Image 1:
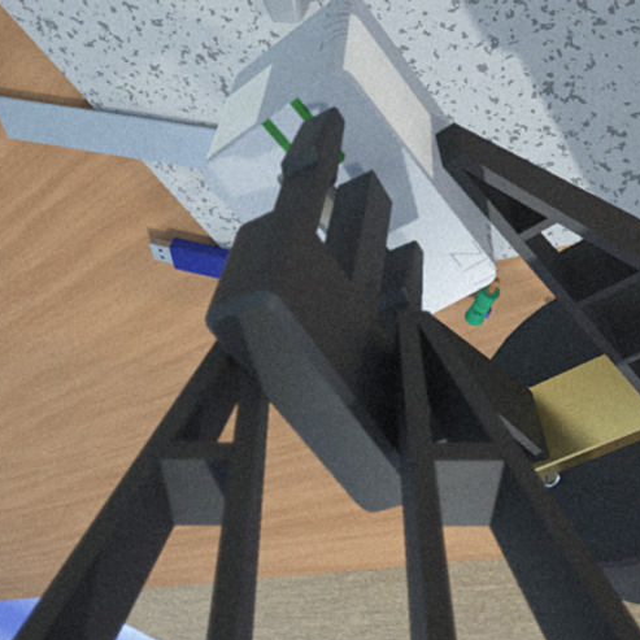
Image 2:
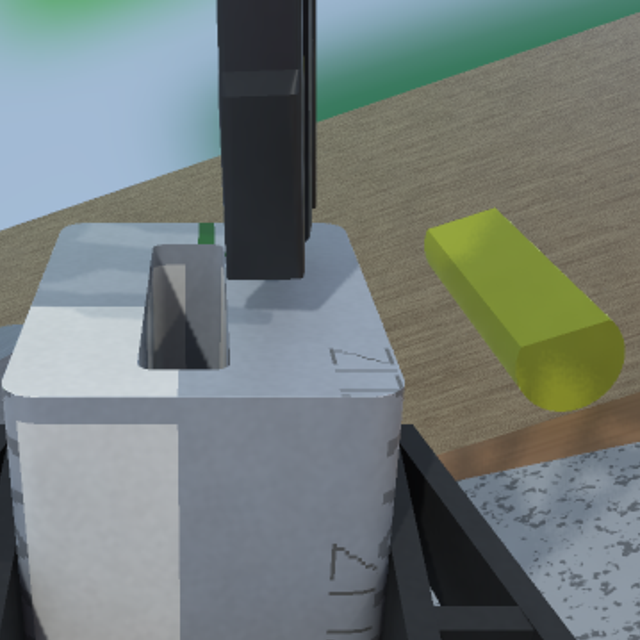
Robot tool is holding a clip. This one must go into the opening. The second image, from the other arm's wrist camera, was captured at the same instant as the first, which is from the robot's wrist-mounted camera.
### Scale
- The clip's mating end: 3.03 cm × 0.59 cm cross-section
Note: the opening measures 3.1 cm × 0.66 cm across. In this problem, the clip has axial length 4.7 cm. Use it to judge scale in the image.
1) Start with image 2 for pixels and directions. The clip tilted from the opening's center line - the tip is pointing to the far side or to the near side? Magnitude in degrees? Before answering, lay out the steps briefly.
If it were straight, the clip would be seen about 74° from end-on
It's seen about 77° from end-on
Its rear end leans 77 - 74 = 3° to the far side, so its tip points to the near side
=> 3 degrees to the near side
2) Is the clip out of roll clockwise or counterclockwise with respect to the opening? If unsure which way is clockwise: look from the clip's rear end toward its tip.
clockwise
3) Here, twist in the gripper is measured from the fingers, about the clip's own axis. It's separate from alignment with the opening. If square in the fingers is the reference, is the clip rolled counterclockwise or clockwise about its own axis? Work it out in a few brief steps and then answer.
Across its tip, its midline runs from (242, 237) to (310, 236)
Square in the fingers, that would run from (249, 233) to (305, 240)
So it's rolled about 31° counterclockwise
=> counterclockwise
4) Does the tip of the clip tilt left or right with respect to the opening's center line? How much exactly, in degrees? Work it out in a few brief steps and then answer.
Tip at (276, 236)
10 mm back along its center line: (274, 115)
If it were straight, that would be at (280, 115)
The difference has a component of 5.8 px left
At about 12.2 px/mm, that's 5.8 / 12.2 = 0.5 mm
Its rear end leans asin(0.5 / 10) = 3° that way, so its tip points right
=> 3 degrees right
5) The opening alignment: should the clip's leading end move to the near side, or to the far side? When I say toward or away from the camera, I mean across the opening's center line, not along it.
near side
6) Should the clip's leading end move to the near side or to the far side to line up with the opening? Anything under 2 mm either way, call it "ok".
near side
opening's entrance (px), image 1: (353, 237)
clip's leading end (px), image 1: (365, 192)
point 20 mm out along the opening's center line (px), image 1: (346, 318)
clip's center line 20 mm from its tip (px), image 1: (350, 272)
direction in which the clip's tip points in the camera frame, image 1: [0.12, -0.68, 0.72]
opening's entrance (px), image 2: (186, 298)
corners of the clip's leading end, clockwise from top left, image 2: (256, 203), (316, 202), (303, 279), (225, 280)
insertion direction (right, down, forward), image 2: [0.00, 0.87, 0.49]
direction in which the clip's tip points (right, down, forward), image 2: [0.05, 0.89, 0.45]
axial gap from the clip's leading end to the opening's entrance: 3.2 mm
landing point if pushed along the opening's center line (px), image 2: (275, 272)
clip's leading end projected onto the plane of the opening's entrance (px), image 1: (366, 180)
